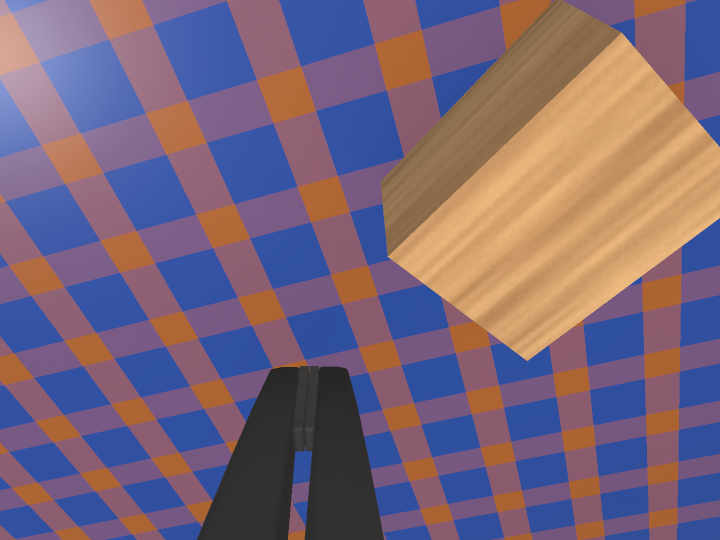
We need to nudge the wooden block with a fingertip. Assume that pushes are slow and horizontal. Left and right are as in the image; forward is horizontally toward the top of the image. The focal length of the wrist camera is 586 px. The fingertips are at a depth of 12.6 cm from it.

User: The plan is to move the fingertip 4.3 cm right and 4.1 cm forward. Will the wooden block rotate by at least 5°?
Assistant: Yes.

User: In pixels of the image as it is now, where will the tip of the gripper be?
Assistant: (541, 205)

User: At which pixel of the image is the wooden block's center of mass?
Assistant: (541, 185)

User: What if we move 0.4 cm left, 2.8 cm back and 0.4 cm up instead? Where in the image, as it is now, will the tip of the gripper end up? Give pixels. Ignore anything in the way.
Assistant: (299, 477)
